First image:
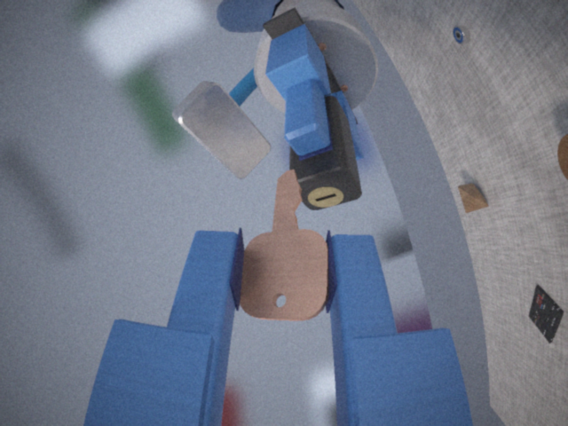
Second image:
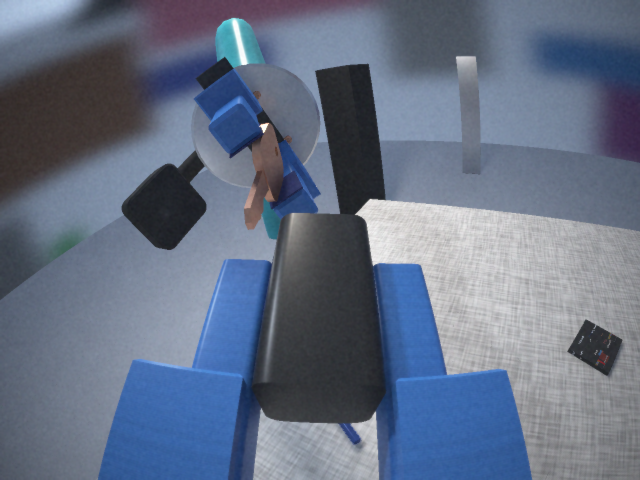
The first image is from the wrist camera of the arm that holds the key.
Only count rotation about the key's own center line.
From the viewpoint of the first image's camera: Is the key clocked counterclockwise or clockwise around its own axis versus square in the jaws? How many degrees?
counterclockwise, 21 degrees
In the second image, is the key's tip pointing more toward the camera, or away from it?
toward
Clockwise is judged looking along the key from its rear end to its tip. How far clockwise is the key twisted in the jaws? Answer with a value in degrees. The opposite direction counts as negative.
-21
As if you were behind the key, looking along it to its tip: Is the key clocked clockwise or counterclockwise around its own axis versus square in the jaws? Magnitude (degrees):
counterclockwise, 21 degrees
